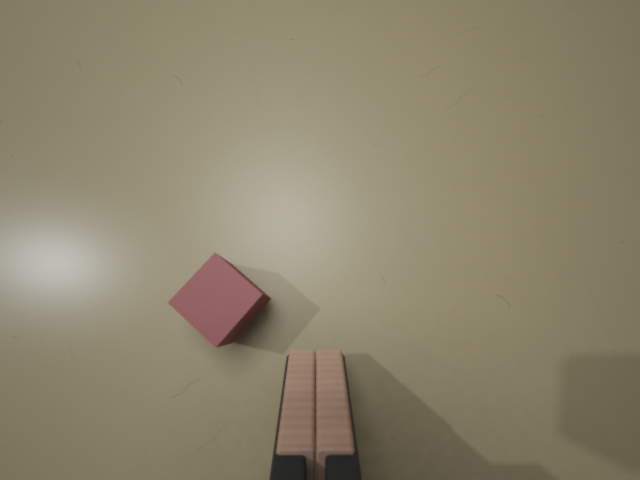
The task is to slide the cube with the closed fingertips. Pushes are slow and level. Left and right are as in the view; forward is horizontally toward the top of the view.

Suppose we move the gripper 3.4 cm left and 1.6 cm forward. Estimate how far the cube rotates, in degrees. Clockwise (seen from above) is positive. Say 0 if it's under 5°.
50

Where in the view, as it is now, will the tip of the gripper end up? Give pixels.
(218, 329)

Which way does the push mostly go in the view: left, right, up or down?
left

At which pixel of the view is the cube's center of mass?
(224, 300)
